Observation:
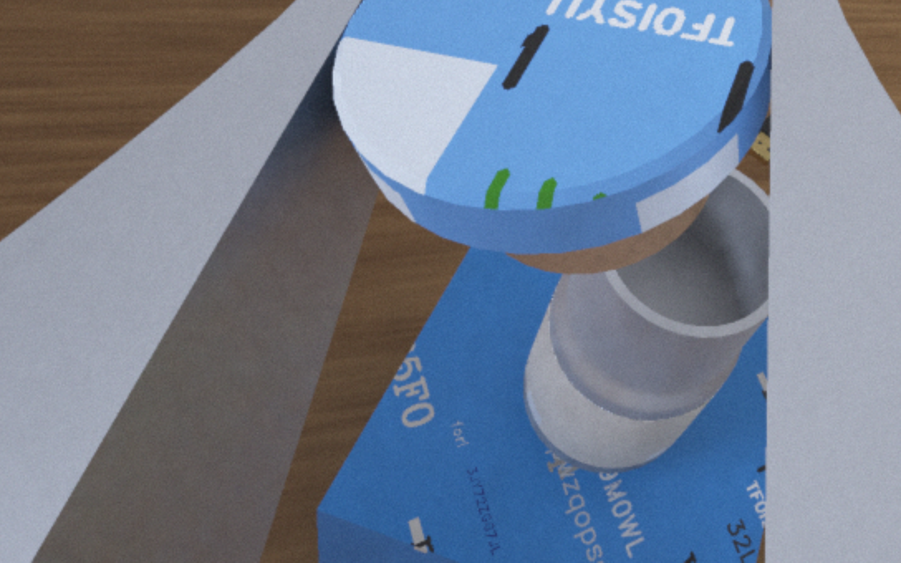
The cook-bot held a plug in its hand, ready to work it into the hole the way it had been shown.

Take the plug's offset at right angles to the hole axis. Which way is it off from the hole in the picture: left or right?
Left
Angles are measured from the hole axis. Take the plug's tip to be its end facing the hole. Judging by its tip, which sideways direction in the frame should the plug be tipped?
Left
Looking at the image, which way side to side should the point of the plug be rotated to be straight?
Left
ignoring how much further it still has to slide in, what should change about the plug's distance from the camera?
make it farther
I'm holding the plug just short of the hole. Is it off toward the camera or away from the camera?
It's off toward the camera.
